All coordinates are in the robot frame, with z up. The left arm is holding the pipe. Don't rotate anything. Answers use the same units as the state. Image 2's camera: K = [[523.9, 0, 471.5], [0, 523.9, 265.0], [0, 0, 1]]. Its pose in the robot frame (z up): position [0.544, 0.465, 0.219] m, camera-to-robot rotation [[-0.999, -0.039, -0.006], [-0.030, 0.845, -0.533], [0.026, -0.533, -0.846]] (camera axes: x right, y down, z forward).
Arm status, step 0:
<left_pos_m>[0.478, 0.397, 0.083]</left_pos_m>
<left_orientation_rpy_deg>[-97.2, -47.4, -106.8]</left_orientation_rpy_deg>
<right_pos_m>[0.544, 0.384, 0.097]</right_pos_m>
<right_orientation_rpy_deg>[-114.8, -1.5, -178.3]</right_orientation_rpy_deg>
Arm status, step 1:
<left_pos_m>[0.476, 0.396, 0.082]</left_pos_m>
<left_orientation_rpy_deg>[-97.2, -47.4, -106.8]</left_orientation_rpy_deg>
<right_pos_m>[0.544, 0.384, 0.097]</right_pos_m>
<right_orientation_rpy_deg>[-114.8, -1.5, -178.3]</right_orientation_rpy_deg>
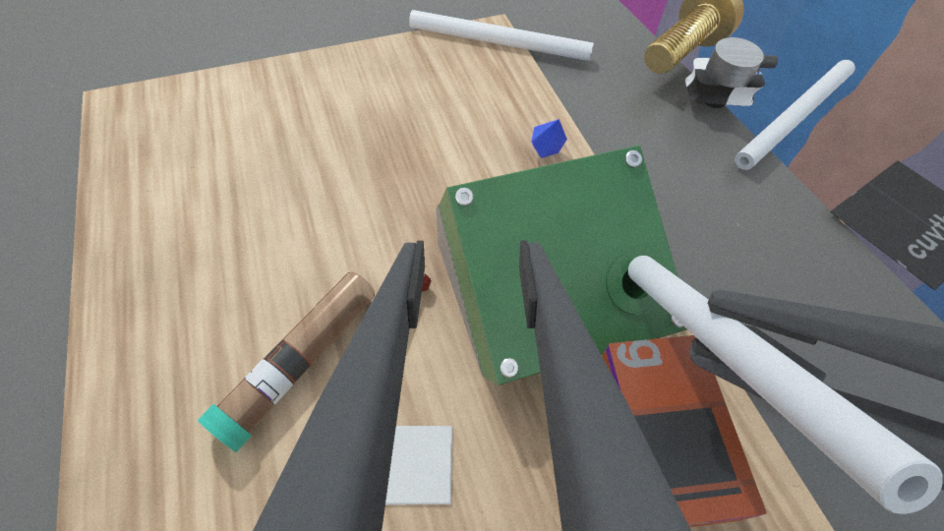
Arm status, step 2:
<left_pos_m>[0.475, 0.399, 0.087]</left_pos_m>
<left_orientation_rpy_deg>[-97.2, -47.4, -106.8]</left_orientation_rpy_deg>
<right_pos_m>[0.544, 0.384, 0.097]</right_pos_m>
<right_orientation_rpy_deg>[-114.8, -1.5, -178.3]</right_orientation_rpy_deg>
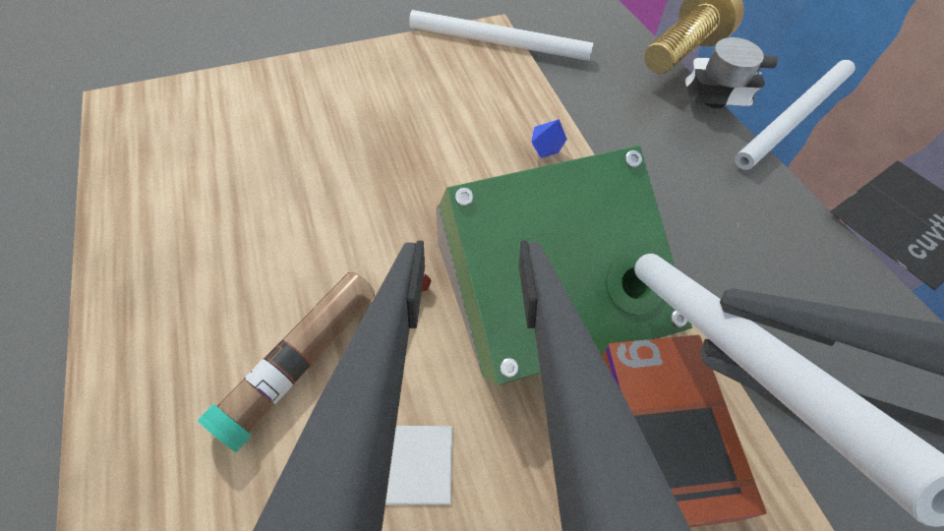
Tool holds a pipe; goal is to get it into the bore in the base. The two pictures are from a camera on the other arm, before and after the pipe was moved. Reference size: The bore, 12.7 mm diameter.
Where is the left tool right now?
[0.475, 0.399, 0.087]

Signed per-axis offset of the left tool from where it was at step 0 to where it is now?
[-0.003, 0.002, 0.004]
